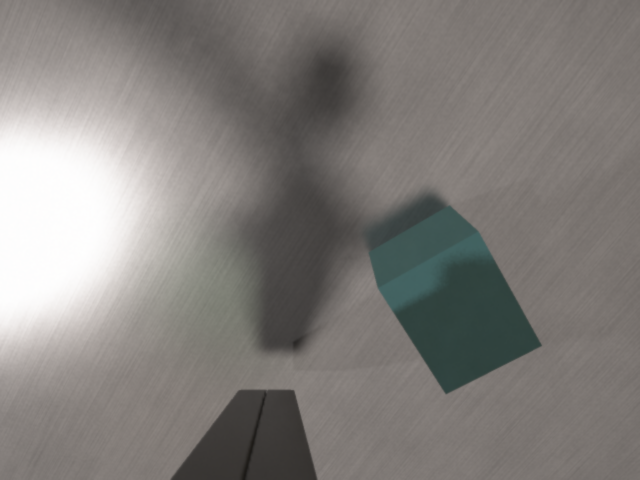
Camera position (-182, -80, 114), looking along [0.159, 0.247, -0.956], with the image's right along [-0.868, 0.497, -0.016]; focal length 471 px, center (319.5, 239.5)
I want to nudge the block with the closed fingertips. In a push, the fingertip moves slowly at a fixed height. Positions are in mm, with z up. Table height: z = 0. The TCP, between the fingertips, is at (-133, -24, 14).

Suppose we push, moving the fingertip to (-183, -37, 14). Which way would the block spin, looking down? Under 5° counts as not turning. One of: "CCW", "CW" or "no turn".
CW

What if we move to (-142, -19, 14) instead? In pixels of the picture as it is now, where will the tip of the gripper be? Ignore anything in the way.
(310, 403)
